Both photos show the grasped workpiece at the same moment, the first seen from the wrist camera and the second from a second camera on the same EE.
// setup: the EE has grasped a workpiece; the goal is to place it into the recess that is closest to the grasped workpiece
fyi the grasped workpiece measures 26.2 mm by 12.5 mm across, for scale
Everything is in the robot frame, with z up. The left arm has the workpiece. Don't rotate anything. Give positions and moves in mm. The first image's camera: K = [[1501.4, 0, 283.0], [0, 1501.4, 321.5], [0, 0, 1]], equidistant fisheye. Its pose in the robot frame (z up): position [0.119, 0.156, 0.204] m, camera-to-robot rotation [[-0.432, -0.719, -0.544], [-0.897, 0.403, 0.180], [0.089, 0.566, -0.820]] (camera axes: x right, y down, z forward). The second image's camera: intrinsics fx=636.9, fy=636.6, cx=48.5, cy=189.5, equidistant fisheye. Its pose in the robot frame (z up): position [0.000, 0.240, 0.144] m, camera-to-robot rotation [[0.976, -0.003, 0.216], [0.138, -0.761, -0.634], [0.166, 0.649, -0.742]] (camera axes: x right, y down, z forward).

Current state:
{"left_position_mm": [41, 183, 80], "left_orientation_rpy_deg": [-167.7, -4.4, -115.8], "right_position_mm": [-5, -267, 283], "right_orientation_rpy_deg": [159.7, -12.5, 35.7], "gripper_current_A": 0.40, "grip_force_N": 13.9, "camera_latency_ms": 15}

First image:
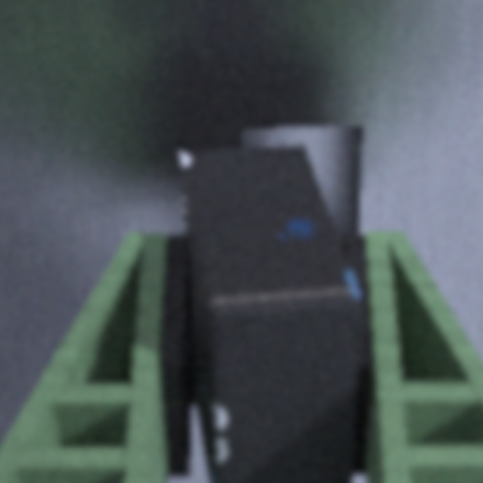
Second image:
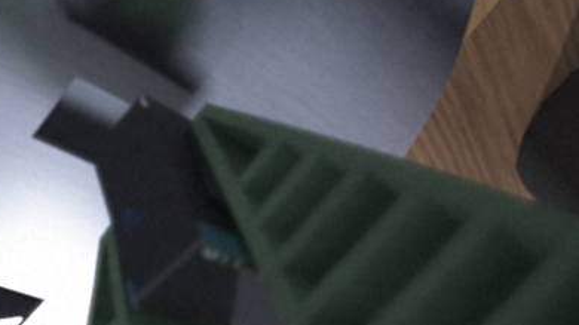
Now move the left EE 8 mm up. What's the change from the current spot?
[0, 0, 8]
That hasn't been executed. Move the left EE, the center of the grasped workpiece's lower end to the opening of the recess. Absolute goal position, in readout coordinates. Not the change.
[35, 178, 70]
